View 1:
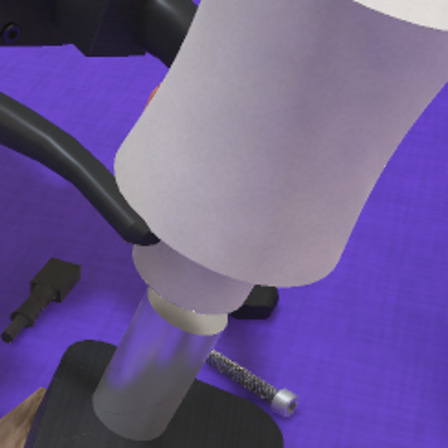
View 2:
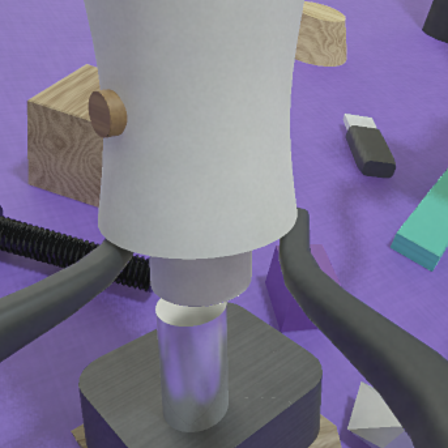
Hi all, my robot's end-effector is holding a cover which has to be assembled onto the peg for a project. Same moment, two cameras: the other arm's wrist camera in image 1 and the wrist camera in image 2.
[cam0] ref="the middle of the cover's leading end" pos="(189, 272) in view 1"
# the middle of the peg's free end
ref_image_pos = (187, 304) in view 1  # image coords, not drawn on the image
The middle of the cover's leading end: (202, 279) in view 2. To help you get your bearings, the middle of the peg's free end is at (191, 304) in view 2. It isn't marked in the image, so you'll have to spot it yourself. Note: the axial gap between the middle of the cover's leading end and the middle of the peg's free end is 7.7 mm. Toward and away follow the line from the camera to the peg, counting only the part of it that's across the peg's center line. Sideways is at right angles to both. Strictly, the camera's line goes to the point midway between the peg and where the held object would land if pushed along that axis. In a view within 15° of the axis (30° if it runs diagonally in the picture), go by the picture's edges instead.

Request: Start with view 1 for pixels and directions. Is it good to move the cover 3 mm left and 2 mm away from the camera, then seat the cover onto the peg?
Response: Not yet. That move goes the wrong way. Shift the cover 3 mm right and 2 mm away from the camera. Then push it straight on.
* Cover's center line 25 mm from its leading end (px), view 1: (249, 163)
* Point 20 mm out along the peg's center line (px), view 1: (233, 222)
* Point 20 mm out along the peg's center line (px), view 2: (188, 227)
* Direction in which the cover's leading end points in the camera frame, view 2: [-0.05, 0.95, 0.30]
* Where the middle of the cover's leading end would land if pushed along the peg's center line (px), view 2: (203, 308)
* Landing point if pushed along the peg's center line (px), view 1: (172, 302)
